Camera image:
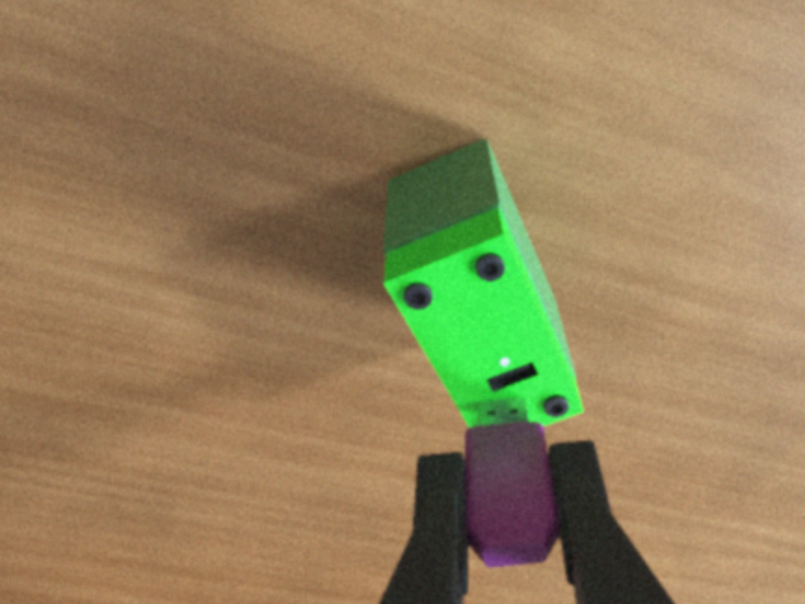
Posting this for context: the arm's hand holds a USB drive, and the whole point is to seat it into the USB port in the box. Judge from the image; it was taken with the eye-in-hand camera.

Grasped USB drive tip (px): (502, 406)
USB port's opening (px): (512, 376)
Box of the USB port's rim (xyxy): [485, 360, 539, 392]
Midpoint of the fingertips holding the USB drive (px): (507, 463)
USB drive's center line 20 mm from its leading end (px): (506, 457)
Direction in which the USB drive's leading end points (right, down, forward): [-0.06, -0.55, 0.83]
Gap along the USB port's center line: 0.05 cm
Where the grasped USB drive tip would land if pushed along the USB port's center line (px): (501, 405)
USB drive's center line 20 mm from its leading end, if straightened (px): (509, 463)
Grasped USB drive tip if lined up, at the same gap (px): (512, 378)

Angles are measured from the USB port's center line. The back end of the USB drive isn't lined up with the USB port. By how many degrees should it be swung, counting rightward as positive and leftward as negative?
+2°

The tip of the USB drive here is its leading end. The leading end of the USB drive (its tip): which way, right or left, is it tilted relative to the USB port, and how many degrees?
Right, 2°

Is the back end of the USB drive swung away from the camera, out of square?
No

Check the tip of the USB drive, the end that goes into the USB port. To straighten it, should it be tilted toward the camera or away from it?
Toward the camera

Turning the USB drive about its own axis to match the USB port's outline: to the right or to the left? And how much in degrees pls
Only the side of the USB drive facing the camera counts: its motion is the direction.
Left, 18 degrees

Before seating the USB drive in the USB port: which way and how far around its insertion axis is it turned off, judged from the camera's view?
clockwise 18°

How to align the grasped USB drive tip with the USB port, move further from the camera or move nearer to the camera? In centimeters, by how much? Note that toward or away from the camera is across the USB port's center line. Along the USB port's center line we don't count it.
Nearer, 0.82 cm

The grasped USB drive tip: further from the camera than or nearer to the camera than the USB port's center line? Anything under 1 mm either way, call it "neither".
Further
